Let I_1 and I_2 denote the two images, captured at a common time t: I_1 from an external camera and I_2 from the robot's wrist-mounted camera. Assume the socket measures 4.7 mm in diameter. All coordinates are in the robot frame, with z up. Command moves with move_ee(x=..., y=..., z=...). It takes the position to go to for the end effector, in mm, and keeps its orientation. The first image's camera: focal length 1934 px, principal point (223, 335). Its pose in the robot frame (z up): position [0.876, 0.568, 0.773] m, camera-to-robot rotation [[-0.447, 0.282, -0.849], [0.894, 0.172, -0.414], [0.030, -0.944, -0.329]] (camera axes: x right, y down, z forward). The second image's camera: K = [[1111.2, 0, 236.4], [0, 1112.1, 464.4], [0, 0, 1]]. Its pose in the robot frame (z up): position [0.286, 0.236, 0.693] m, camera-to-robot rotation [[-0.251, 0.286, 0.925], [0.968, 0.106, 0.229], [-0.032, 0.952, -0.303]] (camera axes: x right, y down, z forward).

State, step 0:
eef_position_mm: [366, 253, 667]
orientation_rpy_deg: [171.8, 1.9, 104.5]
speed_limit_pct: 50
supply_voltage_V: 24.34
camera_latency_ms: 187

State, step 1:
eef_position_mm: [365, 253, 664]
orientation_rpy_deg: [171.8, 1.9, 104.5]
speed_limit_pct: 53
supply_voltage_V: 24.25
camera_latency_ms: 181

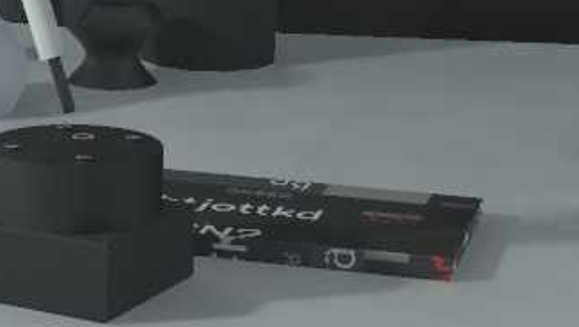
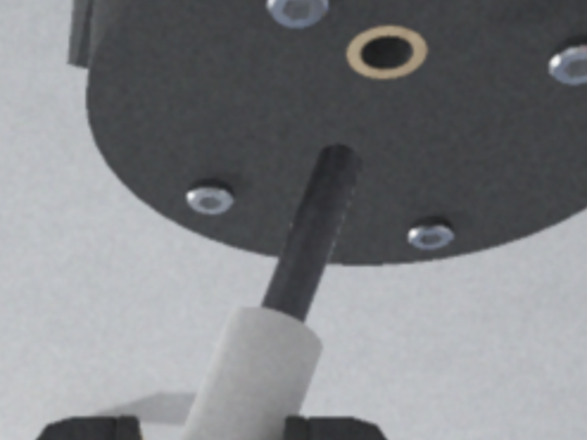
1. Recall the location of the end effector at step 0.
[366, 253, 667]

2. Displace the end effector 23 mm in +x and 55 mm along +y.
move_ee(x=388, y=308, z=664)
